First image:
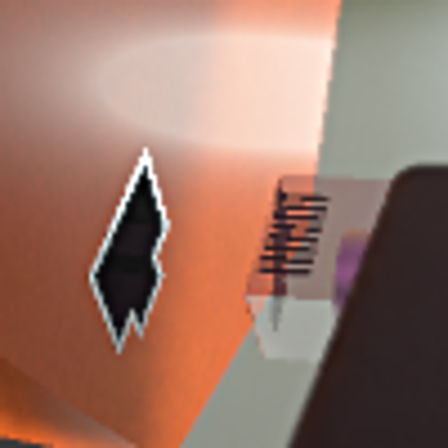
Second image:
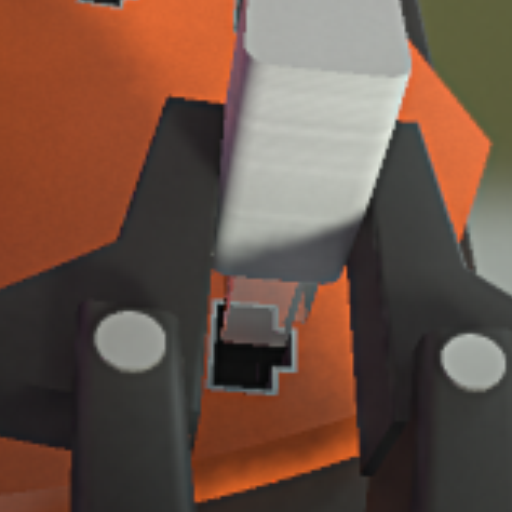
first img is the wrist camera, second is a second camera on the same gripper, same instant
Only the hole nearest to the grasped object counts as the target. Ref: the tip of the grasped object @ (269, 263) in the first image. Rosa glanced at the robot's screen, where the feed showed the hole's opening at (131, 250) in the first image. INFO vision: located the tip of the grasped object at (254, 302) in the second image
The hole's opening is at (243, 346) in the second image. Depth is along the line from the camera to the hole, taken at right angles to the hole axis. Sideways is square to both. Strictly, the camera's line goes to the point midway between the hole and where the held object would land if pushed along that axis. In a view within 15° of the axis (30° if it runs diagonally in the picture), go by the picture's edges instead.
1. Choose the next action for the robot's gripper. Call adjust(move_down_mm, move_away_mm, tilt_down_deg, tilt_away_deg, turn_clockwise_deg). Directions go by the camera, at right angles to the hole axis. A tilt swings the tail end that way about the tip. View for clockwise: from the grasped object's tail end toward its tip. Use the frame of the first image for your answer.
adjust(0.0, 0.0, 0, 0, 0)
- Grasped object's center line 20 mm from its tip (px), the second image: (283, 188)
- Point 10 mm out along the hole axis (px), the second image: (254, 303)
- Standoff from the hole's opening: 1.02 cm
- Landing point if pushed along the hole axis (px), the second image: (243, 346)
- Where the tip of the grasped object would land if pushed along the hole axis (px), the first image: (131, 249)
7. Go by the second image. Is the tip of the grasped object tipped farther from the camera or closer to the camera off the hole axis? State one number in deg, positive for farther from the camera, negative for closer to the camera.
0
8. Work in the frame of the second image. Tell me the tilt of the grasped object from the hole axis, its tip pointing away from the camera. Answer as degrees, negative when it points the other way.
0
